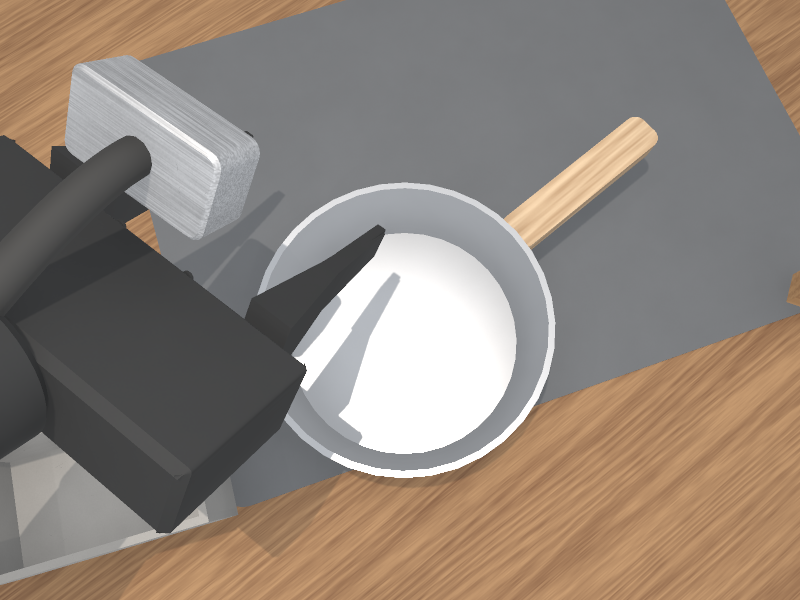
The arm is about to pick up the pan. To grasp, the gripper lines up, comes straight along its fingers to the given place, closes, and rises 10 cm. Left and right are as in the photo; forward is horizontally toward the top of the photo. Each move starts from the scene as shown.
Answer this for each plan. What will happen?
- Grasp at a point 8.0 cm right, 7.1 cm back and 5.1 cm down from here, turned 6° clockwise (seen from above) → A finger hits the pan on the way in.
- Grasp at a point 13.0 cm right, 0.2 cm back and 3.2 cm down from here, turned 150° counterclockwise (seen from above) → It slips out of the fingers as they lift.
